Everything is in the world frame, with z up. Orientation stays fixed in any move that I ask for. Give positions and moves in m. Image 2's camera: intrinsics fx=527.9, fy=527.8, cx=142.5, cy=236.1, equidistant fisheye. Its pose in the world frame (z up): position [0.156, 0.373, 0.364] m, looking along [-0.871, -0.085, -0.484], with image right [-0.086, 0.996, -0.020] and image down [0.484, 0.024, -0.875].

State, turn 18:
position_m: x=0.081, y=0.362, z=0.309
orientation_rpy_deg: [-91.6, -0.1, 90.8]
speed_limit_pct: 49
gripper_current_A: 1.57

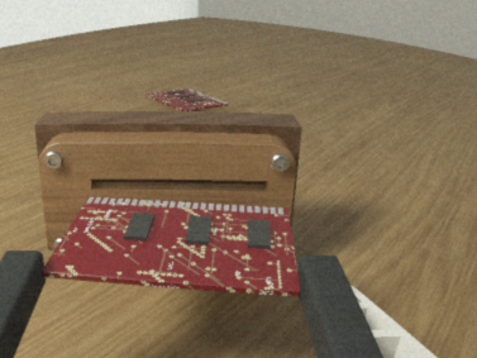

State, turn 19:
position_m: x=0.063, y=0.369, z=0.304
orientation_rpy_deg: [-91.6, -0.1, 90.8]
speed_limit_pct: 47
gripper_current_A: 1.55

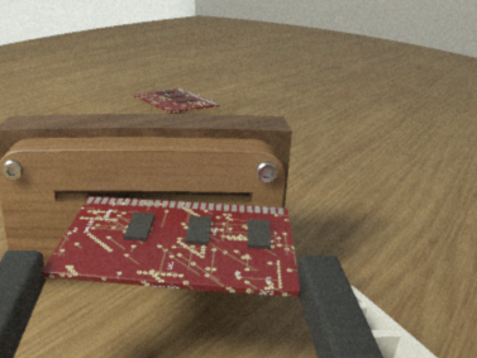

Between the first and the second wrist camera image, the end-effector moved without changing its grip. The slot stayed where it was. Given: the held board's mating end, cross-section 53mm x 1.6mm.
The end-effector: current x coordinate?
0.063
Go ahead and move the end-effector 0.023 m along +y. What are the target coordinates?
x=0.063, y=0.392, z=0.304
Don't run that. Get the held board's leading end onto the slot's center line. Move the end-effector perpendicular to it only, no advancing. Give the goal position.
x=0.063, y=0.360, z=0.303
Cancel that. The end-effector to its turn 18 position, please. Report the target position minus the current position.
x=0.018, y=-0.007, z=0.005
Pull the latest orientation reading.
[-91.6, -0.1, 90.8]
